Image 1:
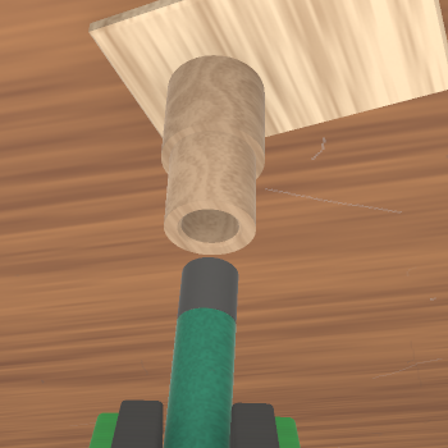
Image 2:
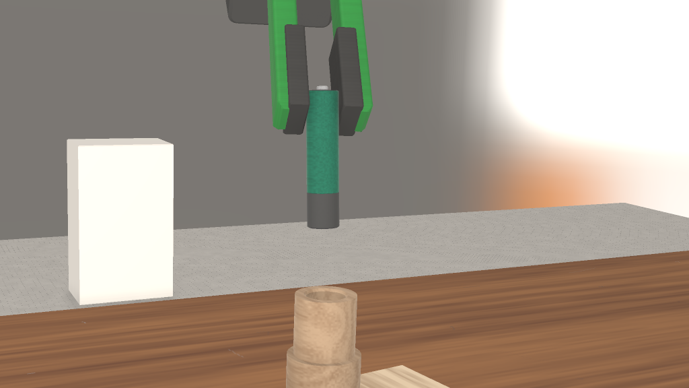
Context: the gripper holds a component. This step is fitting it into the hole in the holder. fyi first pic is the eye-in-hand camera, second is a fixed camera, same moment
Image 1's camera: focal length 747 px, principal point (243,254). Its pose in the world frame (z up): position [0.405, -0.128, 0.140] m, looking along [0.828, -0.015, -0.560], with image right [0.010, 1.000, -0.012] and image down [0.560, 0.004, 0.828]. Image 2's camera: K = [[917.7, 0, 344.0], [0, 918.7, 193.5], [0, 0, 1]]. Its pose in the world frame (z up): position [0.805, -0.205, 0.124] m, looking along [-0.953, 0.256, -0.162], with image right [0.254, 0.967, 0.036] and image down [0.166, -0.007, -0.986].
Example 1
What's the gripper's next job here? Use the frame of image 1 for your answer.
Swing the component's rear end 4° further from the camera, pivoting on its tip. Move the component 12 mm further from the camera. Then push it straight in.
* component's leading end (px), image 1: (210,273)
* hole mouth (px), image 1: (210,229)
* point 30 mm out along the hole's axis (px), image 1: (204,356)
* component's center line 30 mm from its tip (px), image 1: (198,422)
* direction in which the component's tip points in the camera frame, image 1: [0.04, -0.78, 0.62]
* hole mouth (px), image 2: (326,294)
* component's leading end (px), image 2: (323,227)
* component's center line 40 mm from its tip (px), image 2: (322,102)
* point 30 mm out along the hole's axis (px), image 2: (329,200)
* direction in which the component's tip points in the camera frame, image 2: [0.01, 1.00, 0.10]
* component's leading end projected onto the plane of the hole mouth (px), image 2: (321,283)
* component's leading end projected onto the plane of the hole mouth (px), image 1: (213,193)
